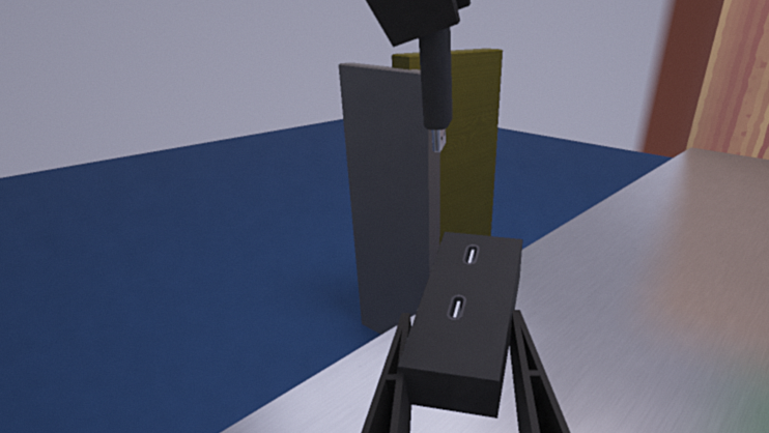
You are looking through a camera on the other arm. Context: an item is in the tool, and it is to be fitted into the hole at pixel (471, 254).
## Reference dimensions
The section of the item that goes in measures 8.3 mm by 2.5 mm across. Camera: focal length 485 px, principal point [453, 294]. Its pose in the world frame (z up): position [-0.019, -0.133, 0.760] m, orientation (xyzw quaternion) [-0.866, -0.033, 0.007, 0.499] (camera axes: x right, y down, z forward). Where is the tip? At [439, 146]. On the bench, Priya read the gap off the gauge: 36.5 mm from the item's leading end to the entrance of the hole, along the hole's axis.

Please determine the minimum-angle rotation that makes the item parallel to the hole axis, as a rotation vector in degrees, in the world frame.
[6, -1, 0]
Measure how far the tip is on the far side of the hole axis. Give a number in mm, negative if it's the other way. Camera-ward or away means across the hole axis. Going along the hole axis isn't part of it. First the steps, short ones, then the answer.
Tip at [439, 146], hole at [471, 254]
Gap along the axis ≈ 36.5 mm
Pushed straight in, it lands at [445, 243]
Its miss has a component of 12.1 px farther from the camera
Scale that way ≈ 1.87 px/mm
Offset = 12.1 / 1.87 = 6.5 mm
Answer: 6.5
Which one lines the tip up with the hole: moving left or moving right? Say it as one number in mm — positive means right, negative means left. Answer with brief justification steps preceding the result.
Tip at [439, 146], hole at [471, 254]
Gap along the axis ≈ 36.5 mm
Pushed straight in, it lands at [445, 243]
Its miss has a component of 24.8 px left
Scale that way ≈ 2.92 px/mm
Offset = 24.8 / 2.92 = 8.5 mm
Answer: 8.5
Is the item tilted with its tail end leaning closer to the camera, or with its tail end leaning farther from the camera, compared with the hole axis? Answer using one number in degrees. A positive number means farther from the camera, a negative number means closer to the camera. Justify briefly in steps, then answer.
If it were straight, the item would be seen about 62° from end-on
It's seen about 68° from end-on
Its tail end leans 68 - 62 = 6° farther from the camera, so its tip points closer to the camera
Answer: 6
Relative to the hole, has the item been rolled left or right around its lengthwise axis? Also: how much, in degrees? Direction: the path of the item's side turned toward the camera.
0°
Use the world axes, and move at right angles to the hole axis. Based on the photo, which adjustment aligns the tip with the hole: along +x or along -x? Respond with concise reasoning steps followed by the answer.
Move right ≈ 8.5 mm, along [1.00, 0.07, 0.07]
Move farther from the camera ≈ -6.5 mm, along [-0.09, 0.96, 0.26]
x: 8.5 × 1.0 + -6.5 × -0.09 = 9.1 mm
Answer: +x
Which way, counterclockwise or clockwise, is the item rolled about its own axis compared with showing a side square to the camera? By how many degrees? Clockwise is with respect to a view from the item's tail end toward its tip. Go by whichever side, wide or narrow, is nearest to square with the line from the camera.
14° clockwise
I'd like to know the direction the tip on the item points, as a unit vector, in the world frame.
[0.03, 0.16, -0.99]
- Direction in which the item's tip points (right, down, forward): [0.02, 0.77, 0.63]
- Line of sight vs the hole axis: 50°
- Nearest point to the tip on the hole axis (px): [469, 156]
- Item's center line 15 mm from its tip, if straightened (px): [435, 96]
